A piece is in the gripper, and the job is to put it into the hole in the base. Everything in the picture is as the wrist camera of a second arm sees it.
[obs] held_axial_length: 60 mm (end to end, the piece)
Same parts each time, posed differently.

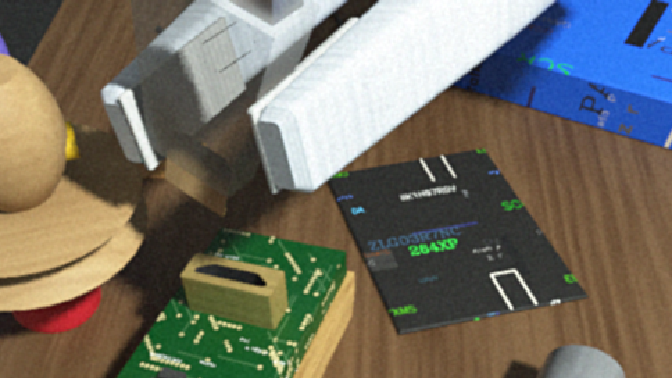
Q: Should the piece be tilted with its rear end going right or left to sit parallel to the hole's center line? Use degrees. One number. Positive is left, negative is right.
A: 14
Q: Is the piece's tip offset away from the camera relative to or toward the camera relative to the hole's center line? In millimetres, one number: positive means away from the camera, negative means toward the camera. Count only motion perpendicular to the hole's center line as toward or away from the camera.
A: 5
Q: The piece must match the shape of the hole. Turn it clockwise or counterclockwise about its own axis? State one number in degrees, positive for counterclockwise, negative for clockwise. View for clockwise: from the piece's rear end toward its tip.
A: 12
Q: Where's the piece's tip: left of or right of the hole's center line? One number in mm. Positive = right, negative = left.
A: -4

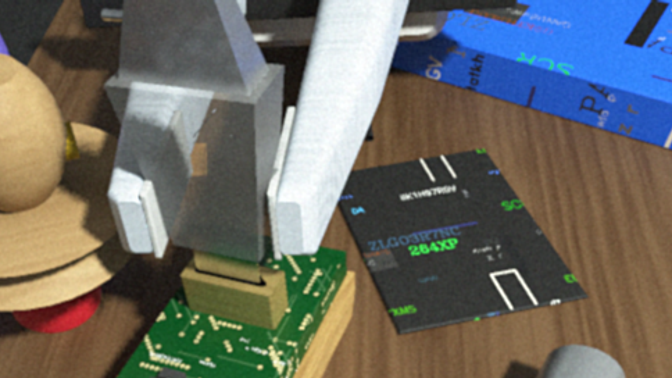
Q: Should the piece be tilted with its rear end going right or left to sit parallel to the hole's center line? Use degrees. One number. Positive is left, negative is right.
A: 0
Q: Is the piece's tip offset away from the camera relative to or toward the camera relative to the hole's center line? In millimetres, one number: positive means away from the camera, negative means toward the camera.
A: 0
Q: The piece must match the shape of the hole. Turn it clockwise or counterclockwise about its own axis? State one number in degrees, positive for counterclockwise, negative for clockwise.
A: 0
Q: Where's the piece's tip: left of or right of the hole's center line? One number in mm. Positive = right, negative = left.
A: 0

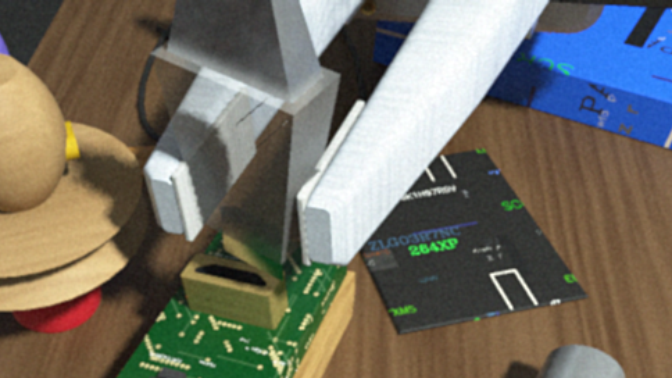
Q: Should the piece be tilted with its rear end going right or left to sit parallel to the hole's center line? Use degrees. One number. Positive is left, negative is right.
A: 3
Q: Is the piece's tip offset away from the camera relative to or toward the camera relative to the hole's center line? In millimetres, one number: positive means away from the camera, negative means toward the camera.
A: -4
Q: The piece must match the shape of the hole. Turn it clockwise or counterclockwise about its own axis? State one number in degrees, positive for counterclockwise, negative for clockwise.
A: 14
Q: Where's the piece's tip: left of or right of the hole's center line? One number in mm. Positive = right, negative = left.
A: 5

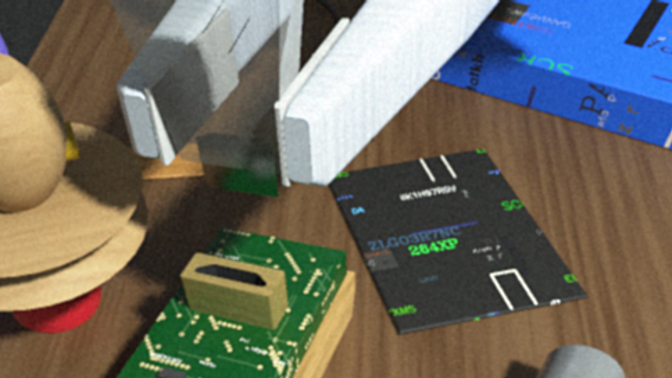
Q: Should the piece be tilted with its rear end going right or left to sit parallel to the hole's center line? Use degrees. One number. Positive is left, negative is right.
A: -2
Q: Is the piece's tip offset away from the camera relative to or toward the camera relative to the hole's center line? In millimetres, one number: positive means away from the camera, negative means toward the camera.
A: 2
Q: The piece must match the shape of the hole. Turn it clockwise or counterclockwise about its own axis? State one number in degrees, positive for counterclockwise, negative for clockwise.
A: -3
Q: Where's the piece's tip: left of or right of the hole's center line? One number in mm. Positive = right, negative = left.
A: 5

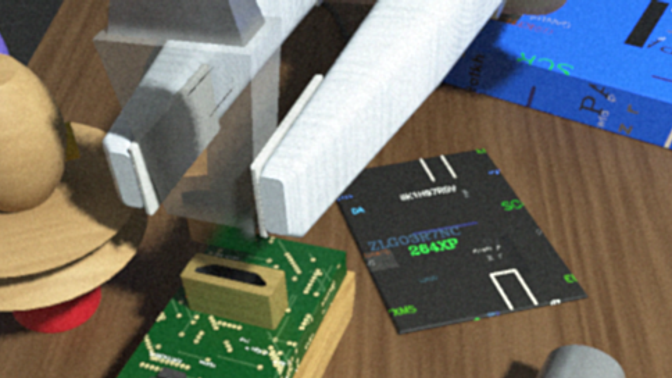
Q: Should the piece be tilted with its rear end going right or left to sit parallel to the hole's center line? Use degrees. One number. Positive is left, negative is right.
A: 0
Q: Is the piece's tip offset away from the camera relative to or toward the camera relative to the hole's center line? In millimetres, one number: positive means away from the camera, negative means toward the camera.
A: 0
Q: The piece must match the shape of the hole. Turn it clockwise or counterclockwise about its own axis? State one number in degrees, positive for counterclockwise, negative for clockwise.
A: 0
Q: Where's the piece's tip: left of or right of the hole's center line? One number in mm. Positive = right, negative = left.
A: 0

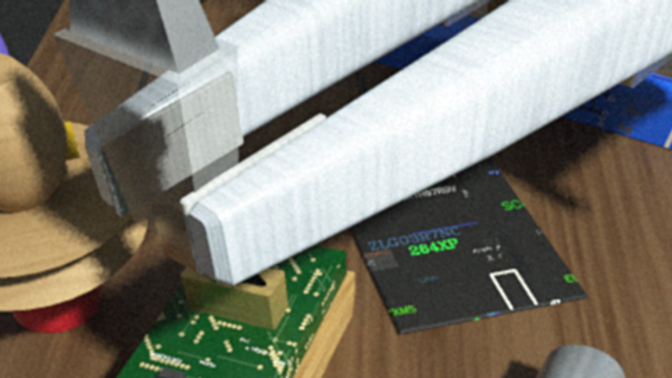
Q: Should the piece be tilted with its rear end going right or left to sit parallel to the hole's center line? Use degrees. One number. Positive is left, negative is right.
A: 0
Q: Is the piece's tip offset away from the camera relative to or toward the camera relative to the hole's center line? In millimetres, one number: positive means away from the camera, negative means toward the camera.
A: -9
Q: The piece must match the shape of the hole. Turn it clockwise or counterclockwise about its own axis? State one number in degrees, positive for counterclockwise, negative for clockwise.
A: 18
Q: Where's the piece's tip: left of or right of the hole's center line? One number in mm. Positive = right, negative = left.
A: -7

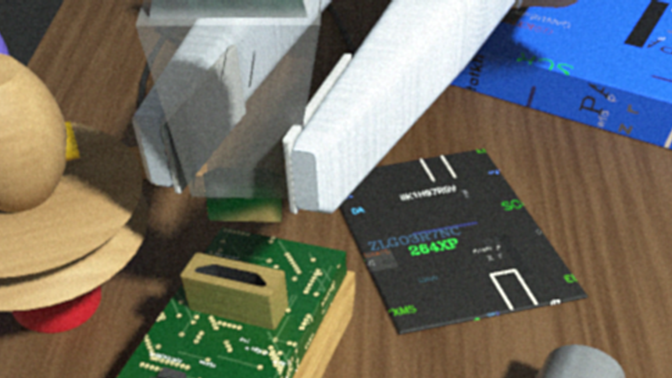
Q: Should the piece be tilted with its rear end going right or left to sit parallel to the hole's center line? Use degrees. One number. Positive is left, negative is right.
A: 4
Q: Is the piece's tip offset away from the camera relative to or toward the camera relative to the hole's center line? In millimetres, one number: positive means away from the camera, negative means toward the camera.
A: 4
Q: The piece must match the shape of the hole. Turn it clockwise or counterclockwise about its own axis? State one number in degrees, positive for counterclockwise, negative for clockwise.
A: -19
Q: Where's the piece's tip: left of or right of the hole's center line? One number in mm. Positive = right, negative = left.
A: 5

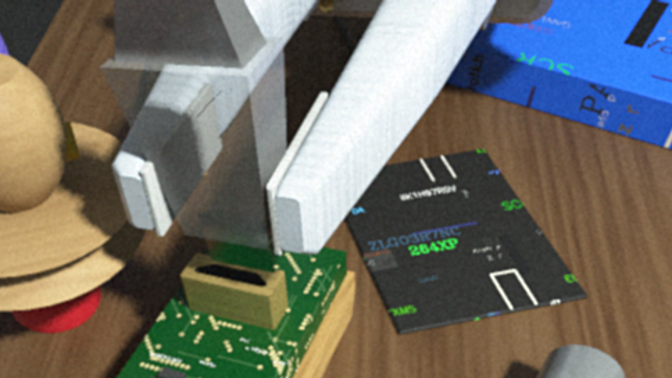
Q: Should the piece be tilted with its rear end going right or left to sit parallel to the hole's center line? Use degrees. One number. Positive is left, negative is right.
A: -4
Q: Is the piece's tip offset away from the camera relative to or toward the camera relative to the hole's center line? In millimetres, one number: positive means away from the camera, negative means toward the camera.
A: -3
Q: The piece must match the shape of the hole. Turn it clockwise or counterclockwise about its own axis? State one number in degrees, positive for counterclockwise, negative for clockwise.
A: 4
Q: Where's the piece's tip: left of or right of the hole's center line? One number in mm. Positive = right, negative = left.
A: 3
